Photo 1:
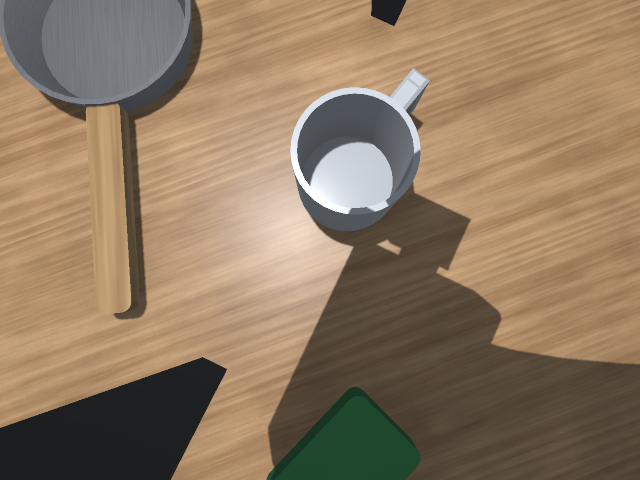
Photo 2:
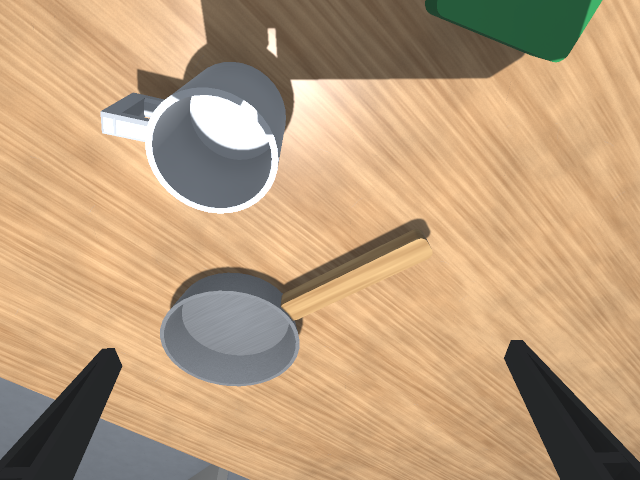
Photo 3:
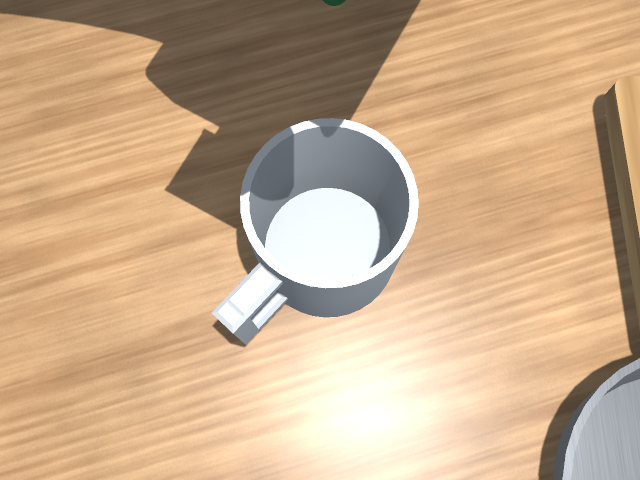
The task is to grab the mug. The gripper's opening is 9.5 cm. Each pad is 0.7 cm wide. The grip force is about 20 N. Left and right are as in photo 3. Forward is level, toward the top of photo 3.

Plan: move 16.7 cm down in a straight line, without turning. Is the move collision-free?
Yes
